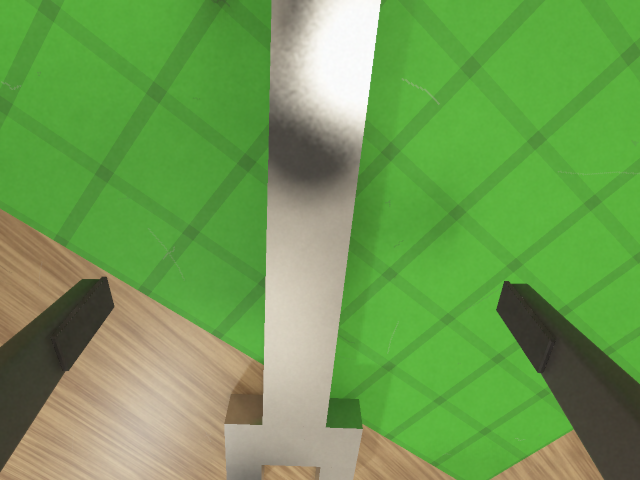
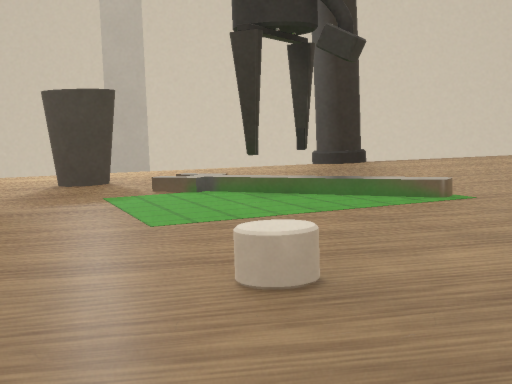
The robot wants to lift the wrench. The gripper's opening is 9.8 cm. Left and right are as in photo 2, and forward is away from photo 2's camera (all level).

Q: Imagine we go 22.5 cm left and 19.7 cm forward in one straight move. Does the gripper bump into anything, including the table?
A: Yes
